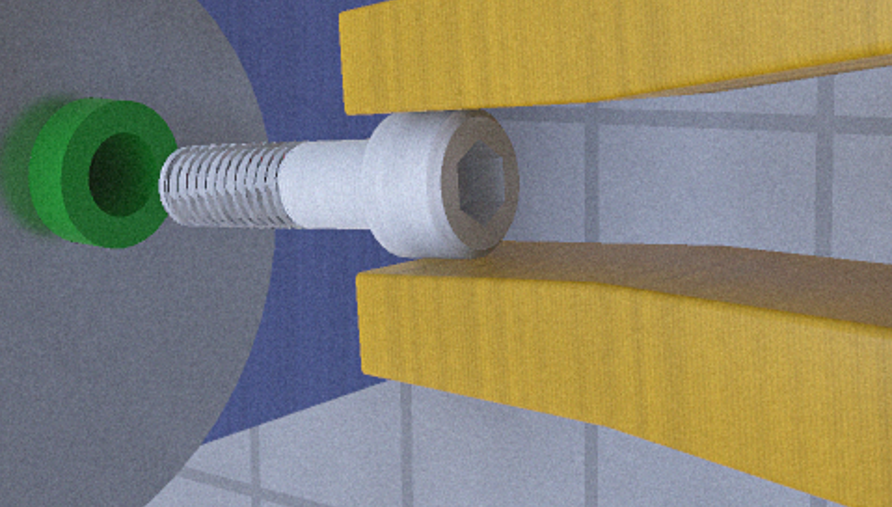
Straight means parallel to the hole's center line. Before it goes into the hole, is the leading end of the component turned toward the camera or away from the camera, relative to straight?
away
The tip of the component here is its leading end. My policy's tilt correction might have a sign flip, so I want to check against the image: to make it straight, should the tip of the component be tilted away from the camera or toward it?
The tip should be tilted toward the camera.
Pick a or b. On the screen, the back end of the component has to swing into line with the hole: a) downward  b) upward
a
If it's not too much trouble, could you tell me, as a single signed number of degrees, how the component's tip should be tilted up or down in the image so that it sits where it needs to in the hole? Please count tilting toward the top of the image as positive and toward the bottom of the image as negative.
+6°
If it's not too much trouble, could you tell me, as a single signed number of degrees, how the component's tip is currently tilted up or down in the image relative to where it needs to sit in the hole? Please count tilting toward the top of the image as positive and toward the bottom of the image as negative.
-6°
